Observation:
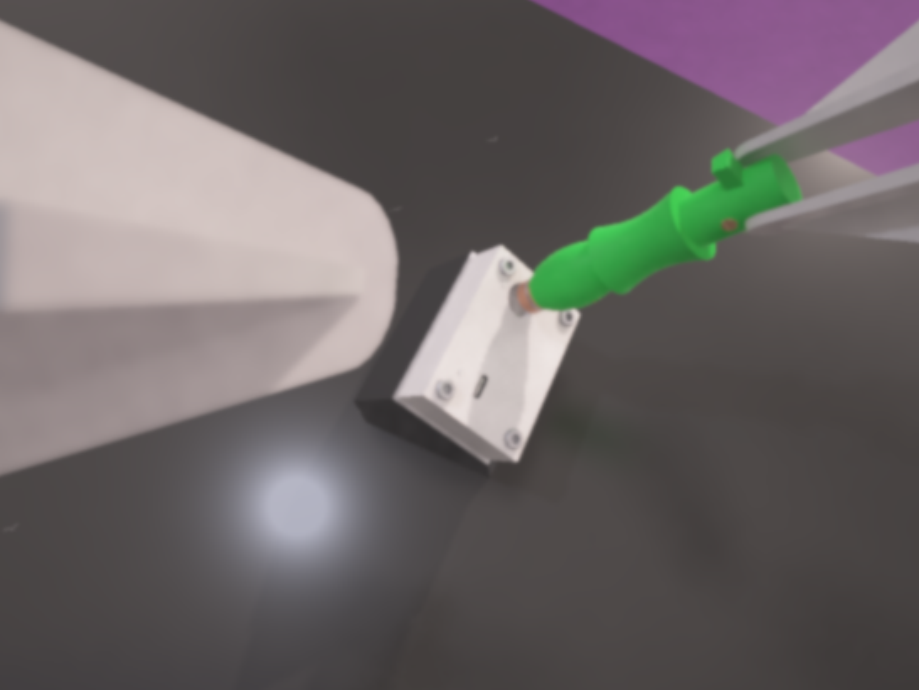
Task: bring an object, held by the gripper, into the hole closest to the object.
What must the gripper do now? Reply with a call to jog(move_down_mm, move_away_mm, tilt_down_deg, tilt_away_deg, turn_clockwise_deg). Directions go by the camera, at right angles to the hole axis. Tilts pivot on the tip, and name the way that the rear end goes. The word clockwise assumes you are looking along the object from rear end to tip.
jog(0.1, 0.1, 8, -11, 0)
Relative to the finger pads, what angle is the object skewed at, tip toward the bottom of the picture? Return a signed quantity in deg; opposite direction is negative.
10
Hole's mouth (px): x=522, y=300
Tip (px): x=528, y=298
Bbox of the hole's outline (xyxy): [508, 282, 535, 317]
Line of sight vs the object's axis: 52 degrees
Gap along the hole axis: 3.7 mm
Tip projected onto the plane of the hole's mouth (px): x=522, y=299
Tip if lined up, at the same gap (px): x=529, y=298
